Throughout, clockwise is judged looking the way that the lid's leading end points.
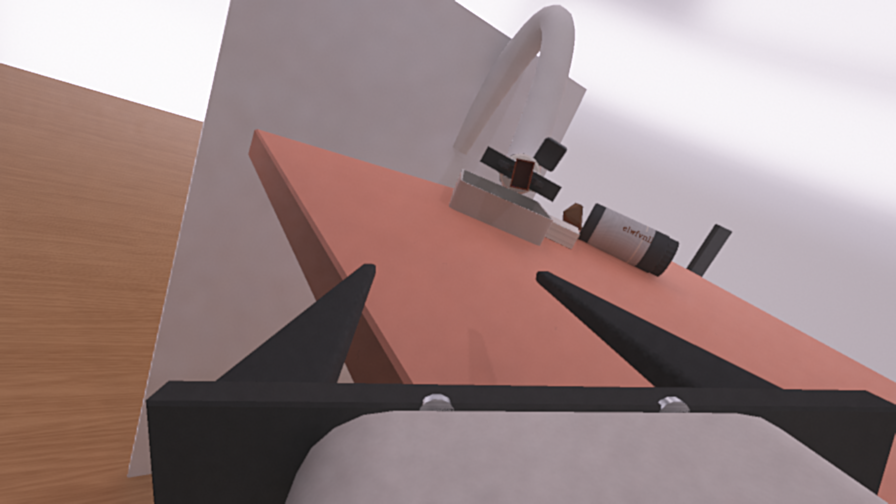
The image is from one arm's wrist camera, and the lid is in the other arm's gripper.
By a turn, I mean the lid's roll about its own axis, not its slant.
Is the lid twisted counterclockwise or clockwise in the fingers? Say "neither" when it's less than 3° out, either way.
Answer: clockwise

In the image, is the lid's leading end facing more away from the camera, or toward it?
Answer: toward
